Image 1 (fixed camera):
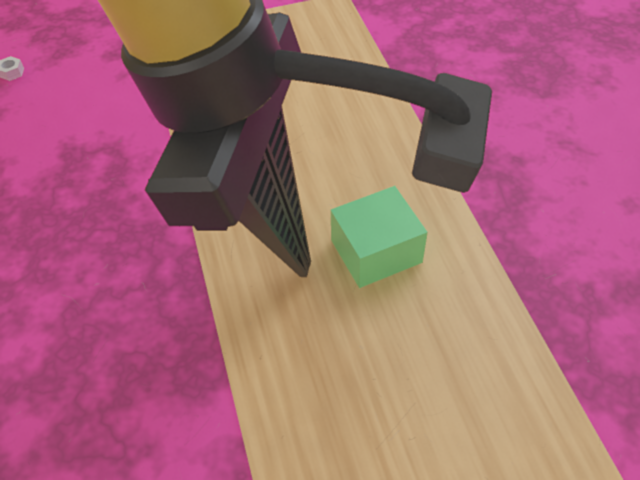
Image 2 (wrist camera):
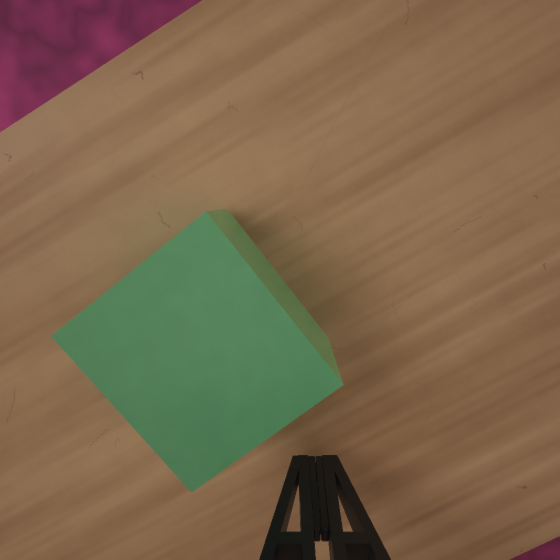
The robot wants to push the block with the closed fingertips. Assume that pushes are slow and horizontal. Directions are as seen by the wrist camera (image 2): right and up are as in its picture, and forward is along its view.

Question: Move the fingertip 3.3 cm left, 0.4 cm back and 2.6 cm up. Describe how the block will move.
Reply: It slides, and turns clockwise by about 25° (seen from above).
